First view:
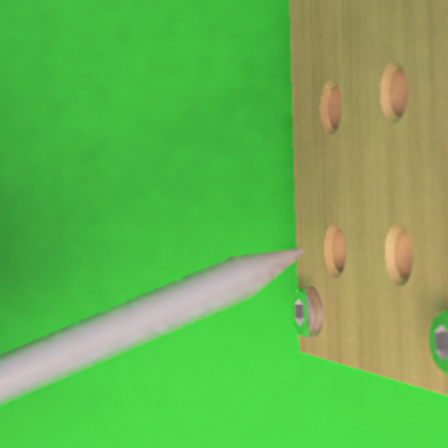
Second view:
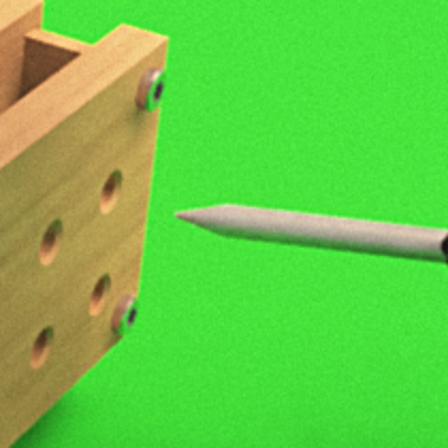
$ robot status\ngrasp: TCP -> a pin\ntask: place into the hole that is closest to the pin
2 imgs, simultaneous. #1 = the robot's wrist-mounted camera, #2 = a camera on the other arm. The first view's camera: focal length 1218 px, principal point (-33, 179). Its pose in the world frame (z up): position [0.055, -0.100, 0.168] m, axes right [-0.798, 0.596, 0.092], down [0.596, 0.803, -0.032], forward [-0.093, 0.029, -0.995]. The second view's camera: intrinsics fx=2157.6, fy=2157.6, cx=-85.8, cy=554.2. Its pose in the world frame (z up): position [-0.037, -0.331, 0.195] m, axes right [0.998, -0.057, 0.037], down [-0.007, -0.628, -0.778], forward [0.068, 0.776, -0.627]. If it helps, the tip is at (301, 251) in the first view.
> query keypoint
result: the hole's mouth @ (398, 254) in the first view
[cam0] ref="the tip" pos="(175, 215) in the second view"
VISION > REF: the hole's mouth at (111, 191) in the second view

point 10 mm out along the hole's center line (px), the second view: (173, 212)
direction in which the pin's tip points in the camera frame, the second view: [-0.98, -0.14, 0.14]
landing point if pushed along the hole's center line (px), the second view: (109, 193)
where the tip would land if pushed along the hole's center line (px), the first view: (398, 248)
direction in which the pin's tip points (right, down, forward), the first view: [0.92, -0.37, 0.11]
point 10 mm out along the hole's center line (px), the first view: (306, 257)
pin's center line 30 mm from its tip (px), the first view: (40, 362)
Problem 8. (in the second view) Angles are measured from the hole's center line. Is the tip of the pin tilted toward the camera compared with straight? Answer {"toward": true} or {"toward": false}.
{"toward": true}
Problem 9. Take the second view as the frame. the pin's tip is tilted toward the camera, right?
yes
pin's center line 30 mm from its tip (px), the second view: (391, 240)
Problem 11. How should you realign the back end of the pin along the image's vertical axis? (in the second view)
Tilt it down
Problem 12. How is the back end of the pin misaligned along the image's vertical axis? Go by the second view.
Tilted up
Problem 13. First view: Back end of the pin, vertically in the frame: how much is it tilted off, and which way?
21°, down
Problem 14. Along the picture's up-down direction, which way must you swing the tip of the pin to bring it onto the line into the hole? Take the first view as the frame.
Downward
